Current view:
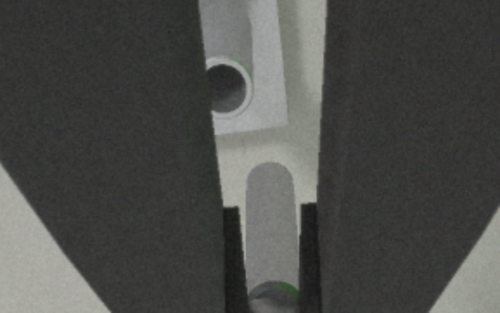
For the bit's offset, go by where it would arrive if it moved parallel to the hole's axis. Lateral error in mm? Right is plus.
9.0 mm
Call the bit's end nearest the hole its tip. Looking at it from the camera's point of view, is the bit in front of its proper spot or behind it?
front
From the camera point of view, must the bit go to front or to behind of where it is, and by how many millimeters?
To behind, 1.6 mm
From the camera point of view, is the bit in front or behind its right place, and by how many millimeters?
In front, 1.6 mm
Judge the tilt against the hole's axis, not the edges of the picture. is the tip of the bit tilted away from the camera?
yes
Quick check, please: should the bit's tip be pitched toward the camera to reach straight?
Yes
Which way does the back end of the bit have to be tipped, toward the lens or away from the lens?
Away from the lens
